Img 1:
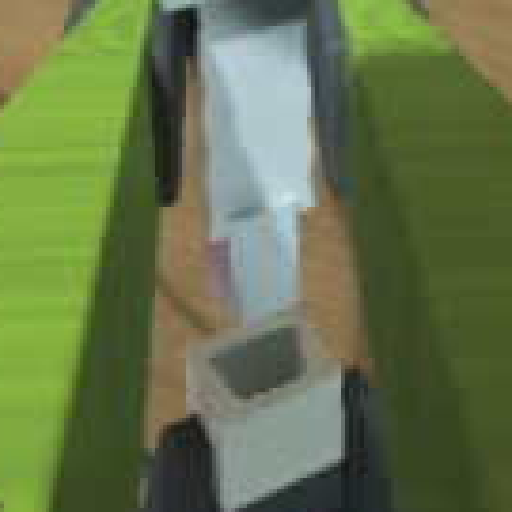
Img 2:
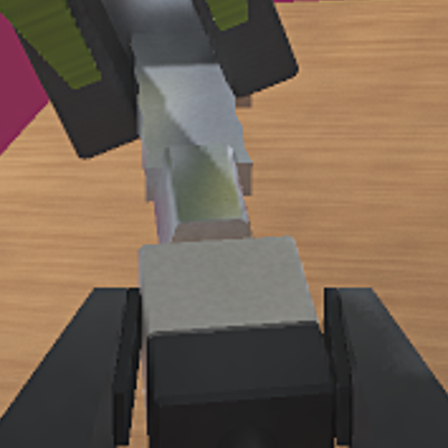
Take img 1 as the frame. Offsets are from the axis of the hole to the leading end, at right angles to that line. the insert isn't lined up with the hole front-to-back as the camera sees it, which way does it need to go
forward, toward the camera

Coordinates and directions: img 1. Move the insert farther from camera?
No
